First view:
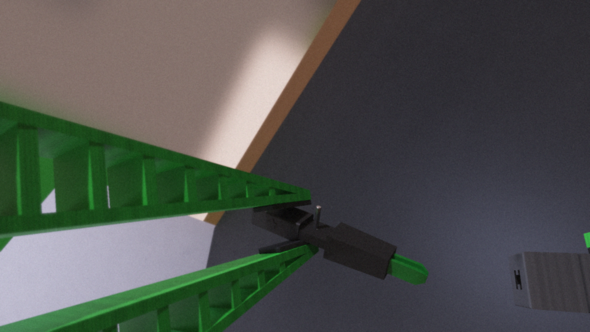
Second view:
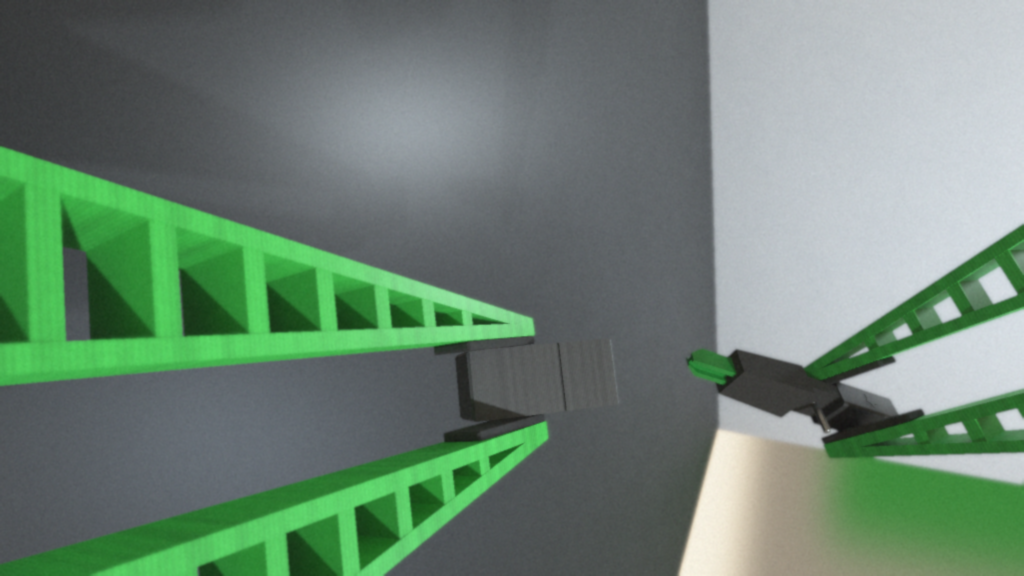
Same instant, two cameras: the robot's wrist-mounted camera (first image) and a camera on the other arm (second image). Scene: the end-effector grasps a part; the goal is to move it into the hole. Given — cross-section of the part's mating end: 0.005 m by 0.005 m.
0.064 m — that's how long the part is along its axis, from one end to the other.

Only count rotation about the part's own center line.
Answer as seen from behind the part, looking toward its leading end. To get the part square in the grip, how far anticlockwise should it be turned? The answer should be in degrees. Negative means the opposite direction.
17
